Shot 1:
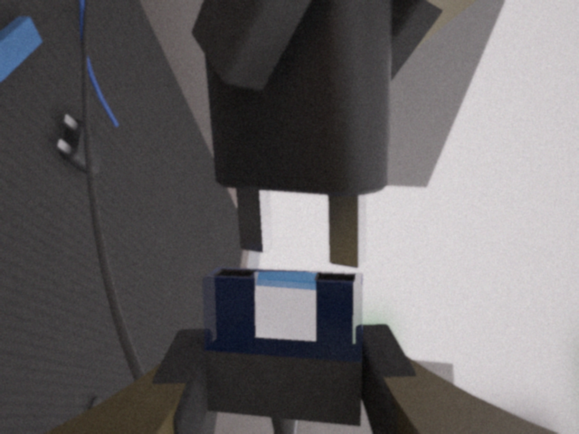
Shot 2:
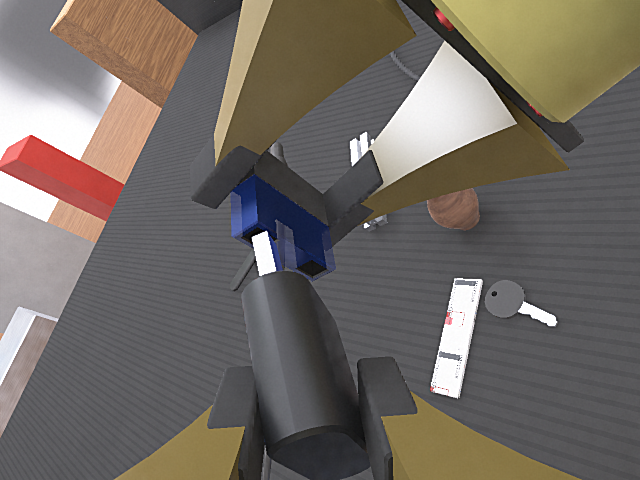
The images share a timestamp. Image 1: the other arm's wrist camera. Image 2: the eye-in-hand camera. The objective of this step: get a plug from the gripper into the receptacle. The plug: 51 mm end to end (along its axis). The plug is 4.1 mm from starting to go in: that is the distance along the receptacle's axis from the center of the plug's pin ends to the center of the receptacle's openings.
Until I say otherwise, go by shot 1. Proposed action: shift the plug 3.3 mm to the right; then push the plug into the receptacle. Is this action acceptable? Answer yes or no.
No. That move goes the wrong way. Swing the plug's back end 7.6° away from the viewer, pivoting on its leading end. Turn it 20.1° anticlockwise, as seen from its back end. Shift the plug 3.3 mm to the left. Then slide it straight in.
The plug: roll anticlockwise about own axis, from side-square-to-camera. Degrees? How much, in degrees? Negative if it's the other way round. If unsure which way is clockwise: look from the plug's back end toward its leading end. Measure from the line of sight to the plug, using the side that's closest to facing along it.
-29.9
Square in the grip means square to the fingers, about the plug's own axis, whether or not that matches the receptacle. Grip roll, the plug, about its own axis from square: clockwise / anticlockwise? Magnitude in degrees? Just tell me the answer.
Anticlockwise, 17.7°
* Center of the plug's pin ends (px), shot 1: (299, 256)
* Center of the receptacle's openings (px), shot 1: (284, 274)
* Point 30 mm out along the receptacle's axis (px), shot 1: (282, 132)
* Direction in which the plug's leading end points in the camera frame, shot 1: [0.04, 0.97, 0.26]
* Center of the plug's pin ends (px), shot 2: (280, 263)
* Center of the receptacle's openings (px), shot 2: (287, 255)
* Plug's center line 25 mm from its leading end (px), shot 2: (300, 345)
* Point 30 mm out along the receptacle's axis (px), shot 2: (298, 357)
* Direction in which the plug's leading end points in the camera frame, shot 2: [-0.24, -0.74, 0.63]
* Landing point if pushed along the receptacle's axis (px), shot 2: (279, 250)
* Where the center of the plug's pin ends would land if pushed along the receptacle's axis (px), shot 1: (299, 275)
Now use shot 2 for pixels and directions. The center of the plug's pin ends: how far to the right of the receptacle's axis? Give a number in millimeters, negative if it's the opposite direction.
-2.2
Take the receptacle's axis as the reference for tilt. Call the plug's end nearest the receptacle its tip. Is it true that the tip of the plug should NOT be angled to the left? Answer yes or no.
yes
